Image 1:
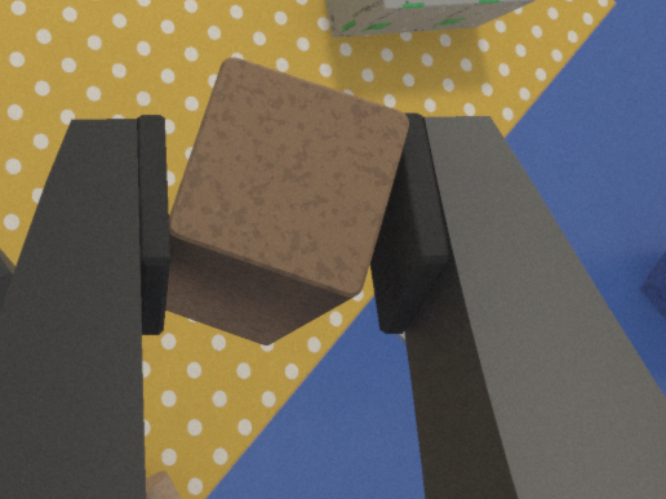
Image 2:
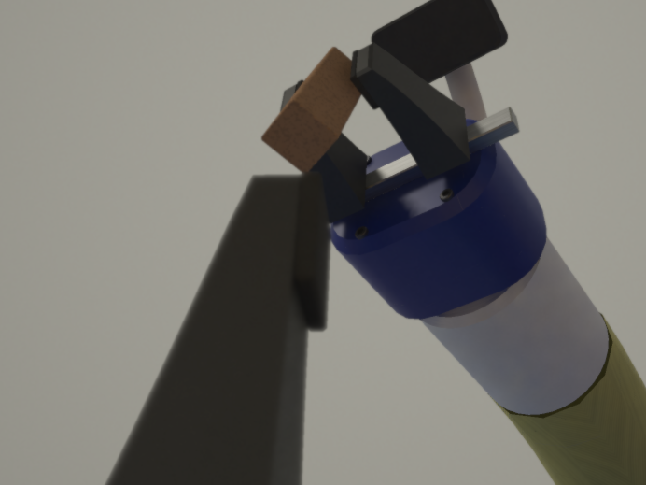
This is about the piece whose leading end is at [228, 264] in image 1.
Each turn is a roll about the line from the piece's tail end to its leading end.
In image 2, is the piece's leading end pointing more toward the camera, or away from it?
toward
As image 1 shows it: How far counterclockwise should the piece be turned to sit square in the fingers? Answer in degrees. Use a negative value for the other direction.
+20
